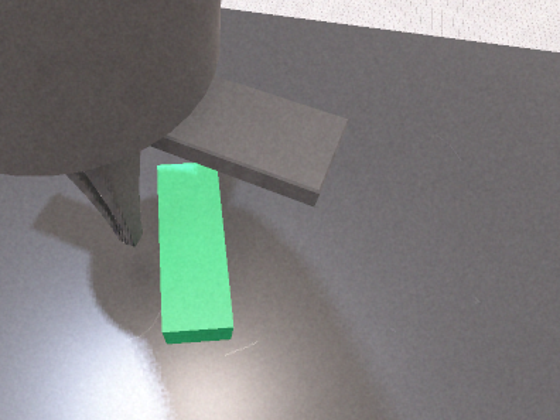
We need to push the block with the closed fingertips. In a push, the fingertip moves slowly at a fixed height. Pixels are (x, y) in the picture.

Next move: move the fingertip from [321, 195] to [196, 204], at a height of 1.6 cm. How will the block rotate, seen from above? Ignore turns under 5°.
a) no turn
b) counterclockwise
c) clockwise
b
